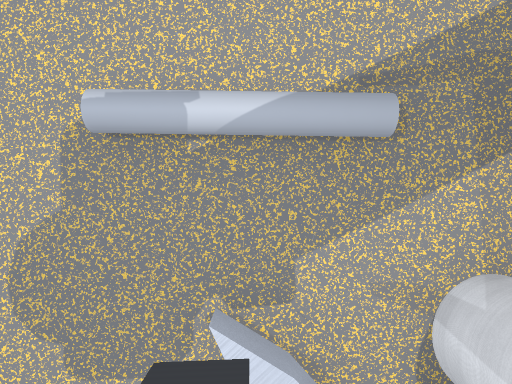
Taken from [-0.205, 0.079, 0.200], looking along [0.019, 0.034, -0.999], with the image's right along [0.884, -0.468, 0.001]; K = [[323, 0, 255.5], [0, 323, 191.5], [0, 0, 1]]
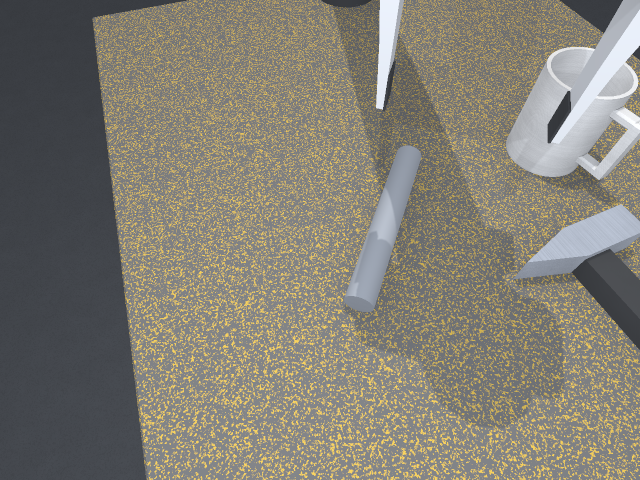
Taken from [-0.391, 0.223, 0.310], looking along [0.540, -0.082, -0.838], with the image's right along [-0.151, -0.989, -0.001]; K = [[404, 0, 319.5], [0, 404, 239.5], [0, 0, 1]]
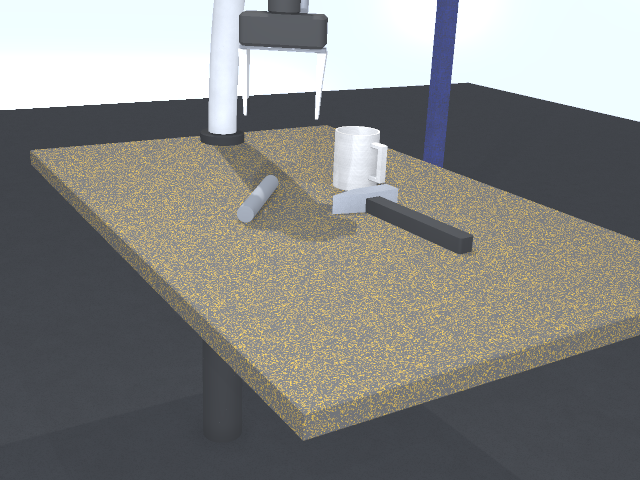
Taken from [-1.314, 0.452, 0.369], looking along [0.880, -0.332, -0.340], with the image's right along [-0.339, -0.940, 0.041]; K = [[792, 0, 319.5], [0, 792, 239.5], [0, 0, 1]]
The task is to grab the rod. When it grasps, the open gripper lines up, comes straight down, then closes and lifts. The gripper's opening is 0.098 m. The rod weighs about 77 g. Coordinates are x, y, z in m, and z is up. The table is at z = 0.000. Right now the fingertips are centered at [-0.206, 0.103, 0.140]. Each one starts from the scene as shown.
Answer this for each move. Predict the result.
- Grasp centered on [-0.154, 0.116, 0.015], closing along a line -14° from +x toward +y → A finger hits the rod on the way in.
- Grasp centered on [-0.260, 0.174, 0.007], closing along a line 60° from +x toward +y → It's held firmly, and lifts cleanly.
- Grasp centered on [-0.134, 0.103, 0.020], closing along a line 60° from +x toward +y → It slips out of the fingers as they lift.
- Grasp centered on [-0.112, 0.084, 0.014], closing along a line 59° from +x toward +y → It's held firmly, and lifts cleanly.
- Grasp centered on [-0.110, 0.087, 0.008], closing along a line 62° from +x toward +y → It's held firmly, and lifts cleanly.
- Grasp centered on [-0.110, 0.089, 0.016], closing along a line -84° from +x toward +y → It slips out as the fingers close.
